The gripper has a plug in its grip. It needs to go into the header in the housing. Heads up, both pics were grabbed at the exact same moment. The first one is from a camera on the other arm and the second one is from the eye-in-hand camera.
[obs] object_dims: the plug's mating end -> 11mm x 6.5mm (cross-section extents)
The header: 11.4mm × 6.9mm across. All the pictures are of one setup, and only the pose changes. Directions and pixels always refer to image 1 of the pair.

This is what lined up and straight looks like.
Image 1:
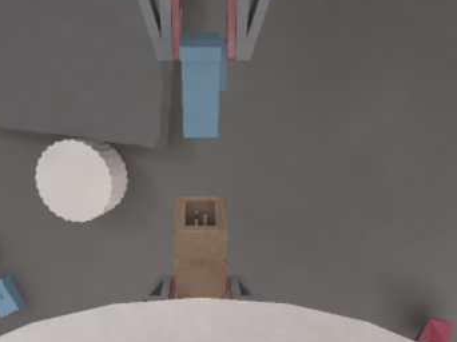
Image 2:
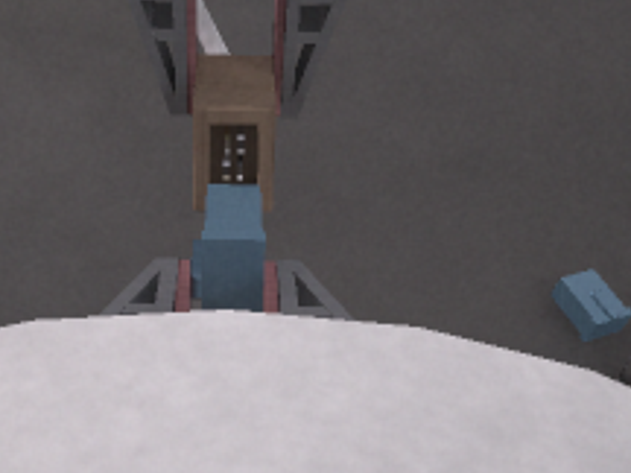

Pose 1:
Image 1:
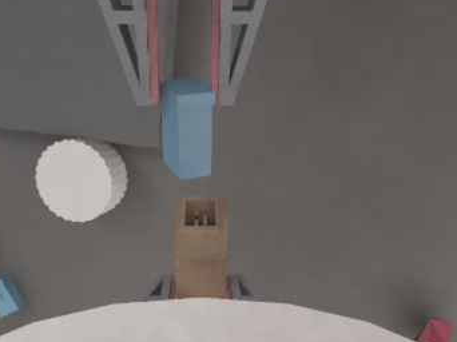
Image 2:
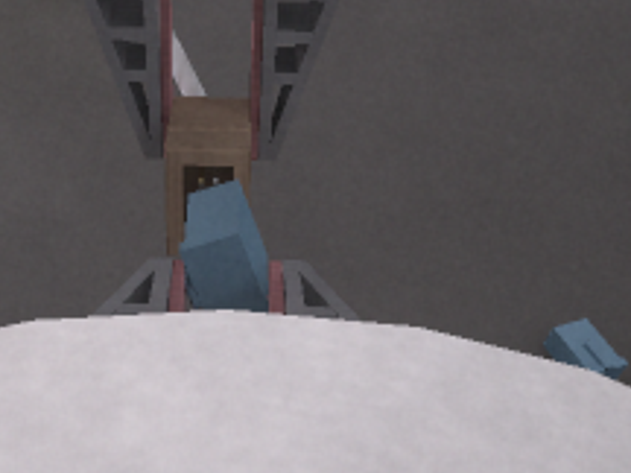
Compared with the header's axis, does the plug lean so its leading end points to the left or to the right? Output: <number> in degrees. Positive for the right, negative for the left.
0
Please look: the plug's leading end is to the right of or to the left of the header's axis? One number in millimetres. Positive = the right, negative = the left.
-2.9
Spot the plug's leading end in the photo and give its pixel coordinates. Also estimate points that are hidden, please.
(186, 169)

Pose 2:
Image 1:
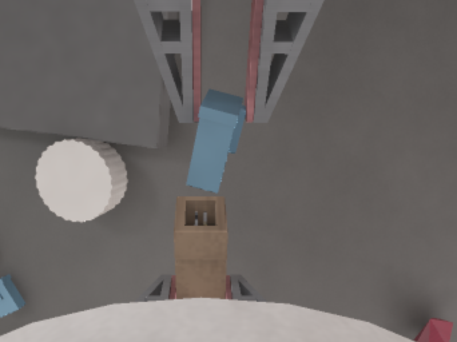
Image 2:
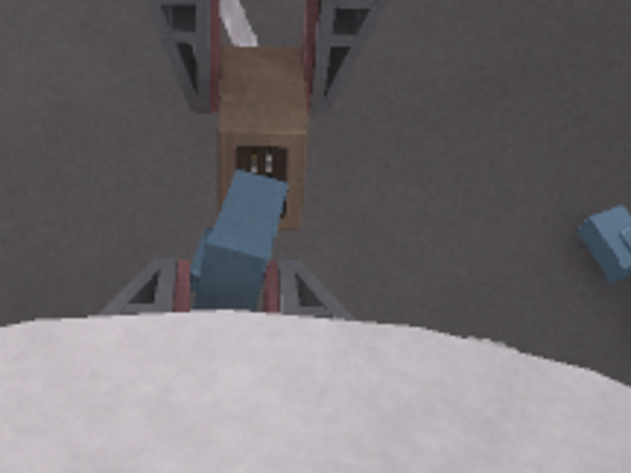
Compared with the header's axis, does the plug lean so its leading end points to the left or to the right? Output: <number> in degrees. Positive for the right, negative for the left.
-12
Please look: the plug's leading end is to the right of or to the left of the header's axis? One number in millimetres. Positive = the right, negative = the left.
1.0
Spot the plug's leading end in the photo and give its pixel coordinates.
(205, 178)

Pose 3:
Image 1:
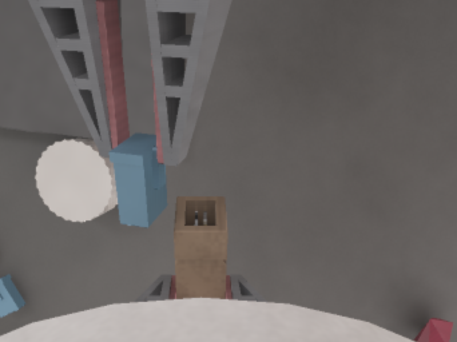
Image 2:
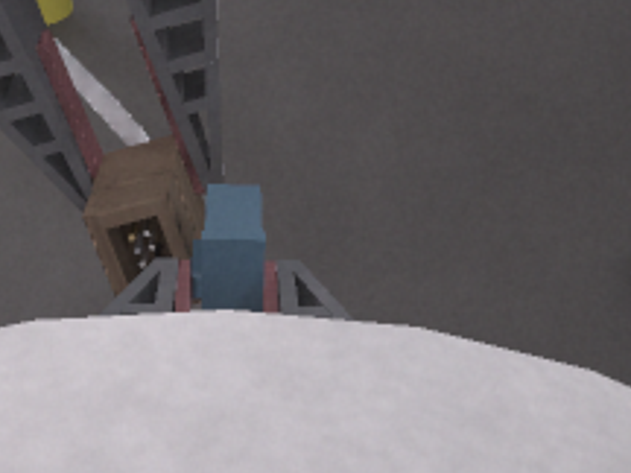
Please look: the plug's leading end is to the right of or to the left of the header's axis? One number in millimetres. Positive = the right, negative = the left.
-12.5
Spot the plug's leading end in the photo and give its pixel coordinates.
(144, 215)

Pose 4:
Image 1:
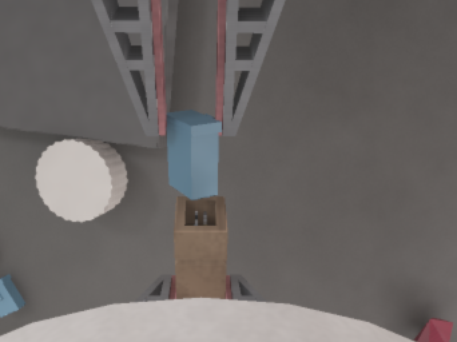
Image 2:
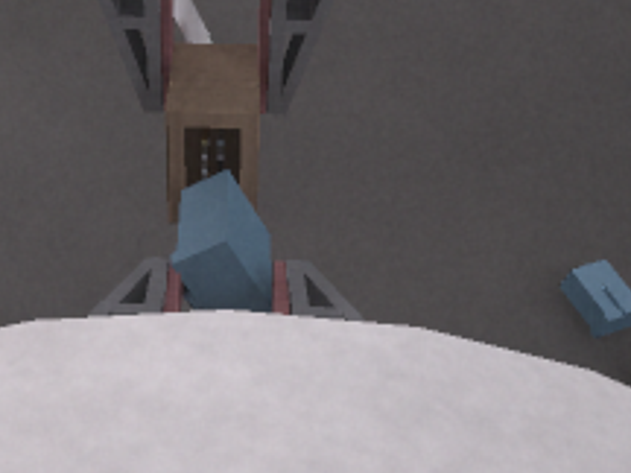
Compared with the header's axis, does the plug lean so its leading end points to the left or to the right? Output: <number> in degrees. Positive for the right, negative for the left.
0
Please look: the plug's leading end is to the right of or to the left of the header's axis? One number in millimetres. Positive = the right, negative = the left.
-1.8
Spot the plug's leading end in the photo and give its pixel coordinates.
(192, 190)

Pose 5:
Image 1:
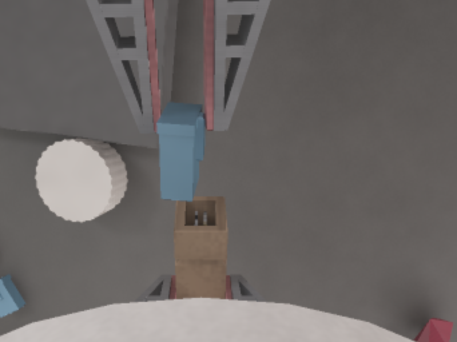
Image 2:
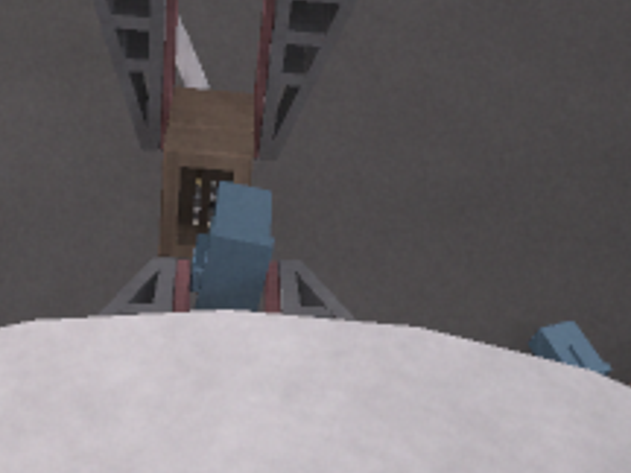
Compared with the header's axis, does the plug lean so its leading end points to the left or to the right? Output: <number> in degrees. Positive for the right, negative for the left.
-2
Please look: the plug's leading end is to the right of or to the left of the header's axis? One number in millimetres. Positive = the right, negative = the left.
-4.3
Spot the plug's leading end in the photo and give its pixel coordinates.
(180, 189)
